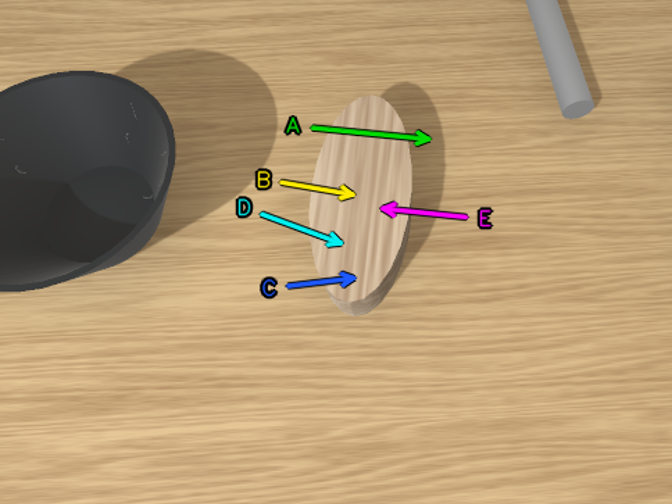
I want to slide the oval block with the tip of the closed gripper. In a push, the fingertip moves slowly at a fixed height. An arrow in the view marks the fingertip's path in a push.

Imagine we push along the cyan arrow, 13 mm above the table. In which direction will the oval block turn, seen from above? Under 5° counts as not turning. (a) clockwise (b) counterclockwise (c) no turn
b
